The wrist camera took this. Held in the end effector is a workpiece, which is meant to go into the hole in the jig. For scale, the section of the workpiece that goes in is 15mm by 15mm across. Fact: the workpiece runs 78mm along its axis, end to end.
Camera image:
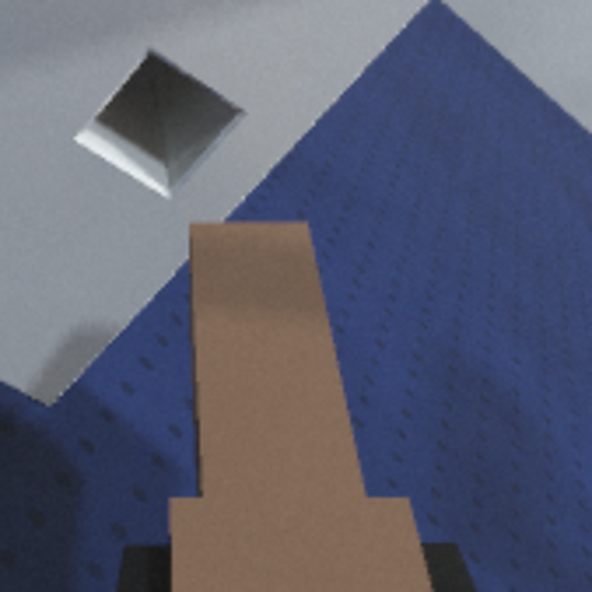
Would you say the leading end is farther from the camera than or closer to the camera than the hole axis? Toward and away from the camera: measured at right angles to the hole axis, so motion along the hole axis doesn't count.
farther
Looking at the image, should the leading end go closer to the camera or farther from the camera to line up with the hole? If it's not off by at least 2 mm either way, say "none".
closer
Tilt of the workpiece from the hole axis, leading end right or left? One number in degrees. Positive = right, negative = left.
+4
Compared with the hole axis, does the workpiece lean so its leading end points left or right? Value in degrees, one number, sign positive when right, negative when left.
+4
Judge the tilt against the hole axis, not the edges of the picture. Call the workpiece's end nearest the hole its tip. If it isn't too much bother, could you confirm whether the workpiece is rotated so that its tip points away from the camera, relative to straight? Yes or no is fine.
Yes
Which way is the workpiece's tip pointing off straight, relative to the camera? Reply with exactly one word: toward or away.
away
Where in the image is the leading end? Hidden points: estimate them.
(246, 269)
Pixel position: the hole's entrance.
(160, 126)
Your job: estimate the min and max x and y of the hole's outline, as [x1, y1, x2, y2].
[81, 54, 240, 193]
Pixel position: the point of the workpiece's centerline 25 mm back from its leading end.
(260, 386)
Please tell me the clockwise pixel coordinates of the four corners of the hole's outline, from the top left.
(151, 54), (240, 114), (169, 193), (81, 137)
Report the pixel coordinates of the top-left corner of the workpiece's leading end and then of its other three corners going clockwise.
(195, 225), (300, 224), (295, 311), (194, 312)
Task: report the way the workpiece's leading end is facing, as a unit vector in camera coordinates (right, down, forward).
[0.02, -0.49, 0.87]
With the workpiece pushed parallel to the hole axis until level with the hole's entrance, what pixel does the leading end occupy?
(231, 208)
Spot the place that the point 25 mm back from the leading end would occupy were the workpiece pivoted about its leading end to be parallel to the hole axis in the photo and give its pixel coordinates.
(277, 396)
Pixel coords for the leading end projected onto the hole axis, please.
(170, 183)
